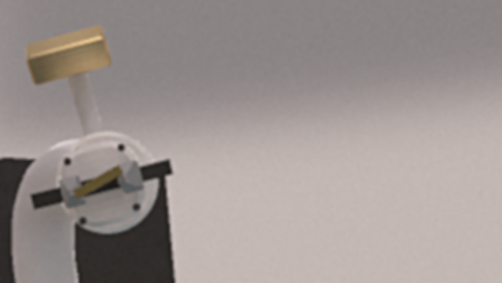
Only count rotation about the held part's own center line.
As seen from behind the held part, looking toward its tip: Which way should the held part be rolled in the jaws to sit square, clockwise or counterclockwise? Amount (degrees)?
Counterclockwise, 15.5 degrees
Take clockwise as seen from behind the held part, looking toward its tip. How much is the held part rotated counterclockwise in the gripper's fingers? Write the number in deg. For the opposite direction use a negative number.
-15.5
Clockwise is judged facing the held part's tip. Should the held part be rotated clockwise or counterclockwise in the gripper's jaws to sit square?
Clockwise
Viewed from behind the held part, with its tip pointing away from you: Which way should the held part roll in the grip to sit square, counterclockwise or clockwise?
Counterclockwise
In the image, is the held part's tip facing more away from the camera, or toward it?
Toward
